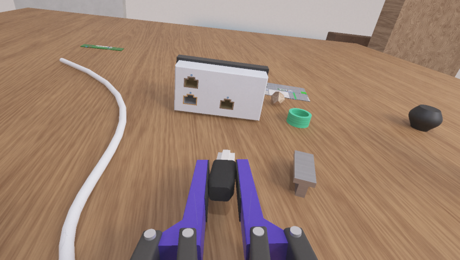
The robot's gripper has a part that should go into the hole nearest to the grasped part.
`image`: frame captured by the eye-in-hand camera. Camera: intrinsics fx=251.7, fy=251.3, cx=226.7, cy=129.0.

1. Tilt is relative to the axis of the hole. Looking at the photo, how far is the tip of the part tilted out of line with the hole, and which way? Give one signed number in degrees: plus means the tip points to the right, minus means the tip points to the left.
4°
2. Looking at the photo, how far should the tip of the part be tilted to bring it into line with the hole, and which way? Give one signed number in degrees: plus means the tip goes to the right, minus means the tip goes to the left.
-4°
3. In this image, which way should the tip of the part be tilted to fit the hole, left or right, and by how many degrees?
Left, 4 degrees
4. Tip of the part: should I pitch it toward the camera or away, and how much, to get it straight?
Toward, 8°
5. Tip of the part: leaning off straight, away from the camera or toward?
Away
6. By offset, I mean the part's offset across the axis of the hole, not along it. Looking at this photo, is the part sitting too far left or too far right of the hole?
It's sitting too far right.
